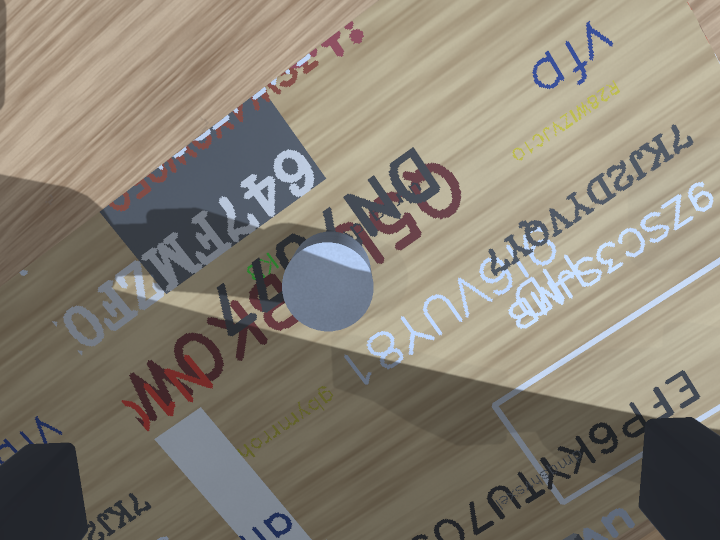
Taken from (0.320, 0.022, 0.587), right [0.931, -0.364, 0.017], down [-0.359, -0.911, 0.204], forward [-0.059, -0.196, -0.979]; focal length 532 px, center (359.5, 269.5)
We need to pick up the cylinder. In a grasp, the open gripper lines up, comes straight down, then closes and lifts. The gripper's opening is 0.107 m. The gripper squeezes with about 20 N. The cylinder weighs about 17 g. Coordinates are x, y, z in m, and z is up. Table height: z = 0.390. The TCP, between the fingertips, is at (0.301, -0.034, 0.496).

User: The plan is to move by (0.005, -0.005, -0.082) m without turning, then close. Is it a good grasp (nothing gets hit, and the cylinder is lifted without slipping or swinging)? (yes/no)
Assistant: no

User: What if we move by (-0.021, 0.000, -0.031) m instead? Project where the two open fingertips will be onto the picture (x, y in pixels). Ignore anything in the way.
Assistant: (65, 443) and (494, 425)

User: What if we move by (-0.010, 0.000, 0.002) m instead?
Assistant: (28, 512) and (594, 489)

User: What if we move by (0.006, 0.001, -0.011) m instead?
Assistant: (131, 444) and (637, 424)

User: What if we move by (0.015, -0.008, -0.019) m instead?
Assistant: (198, 443) and (666, 424)

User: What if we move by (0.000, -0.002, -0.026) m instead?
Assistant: (138, 431) and (585, 413)
